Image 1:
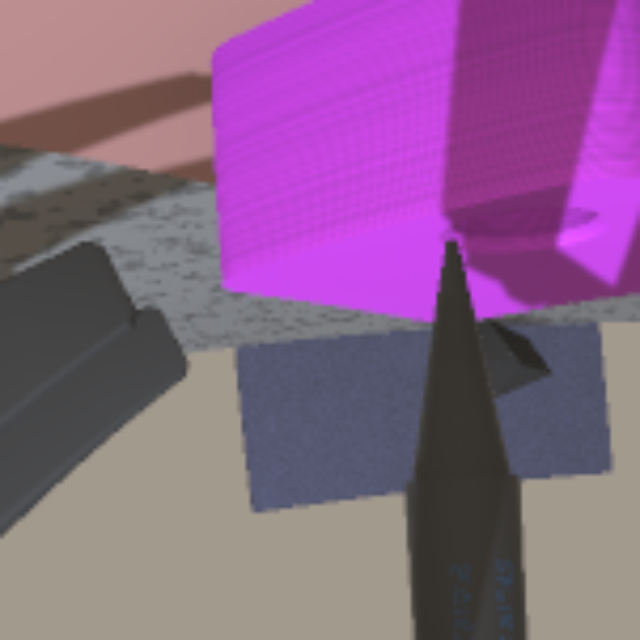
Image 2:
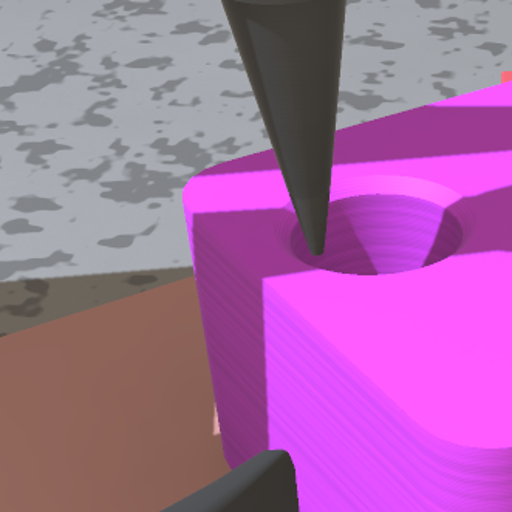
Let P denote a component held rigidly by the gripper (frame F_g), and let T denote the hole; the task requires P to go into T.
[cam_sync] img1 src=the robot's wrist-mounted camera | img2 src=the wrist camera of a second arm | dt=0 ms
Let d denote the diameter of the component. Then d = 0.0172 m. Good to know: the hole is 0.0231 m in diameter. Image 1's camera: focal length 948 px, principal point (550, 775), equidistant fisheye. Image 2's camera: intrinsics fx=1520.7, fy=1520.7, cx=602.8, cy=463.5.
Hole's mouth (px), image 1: (525, 231)
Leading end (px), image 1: (451, 241)
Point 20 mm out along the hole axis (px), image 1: (536, 351)
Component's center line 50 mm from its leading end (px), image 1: (466, 568)
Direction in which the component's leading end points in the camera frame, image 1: [-0.04, -0.96, -0.28]
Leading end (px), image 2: (317, 251)
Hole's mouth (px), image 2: (375, 222)
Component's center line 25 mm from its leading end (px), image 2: (293, 68)
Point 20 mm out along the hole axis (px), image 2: (365, 81)
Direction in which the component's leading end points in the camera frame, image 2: [-0.02, 0.75, 0.66]
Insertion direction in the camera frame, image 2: [-0.03, 0.78, 0.62]
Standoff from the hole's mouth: 2.7 mm
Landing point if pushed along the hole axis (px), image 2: (319, 270)
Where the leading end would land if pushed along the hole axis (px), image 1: (450, 224)
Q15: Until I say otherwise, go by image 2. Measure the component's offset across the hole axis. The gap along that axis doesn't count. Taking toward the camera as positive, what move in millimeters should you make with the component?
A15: -11.3 mm
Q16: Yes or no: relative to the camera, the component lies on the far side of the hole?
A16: No
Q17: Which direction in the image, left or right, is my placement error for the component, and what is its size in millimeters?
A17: Left, 7.8 mm
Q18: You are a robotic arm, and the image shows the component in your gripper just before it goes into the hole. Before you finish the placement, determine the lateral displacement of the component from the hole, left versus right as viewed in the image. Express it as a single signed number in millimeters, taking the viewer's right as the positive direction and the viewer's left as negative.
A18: -7.8 mm
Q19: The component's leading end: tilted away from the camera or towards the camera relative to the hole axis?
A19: Away
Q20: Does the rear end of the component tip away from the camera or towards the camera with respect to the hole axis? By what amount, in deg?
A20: Towards, 3 degrees
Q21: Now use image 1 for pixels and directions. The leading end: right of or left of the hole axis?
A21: Left
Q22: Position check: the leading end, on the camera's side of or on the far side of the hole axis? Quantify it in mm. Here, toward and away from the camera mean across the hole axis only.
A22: Camera's side, 8.0 mm
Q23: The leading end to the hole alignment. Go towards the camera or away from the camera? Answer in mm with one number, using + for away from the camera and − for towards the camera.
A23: 8.0
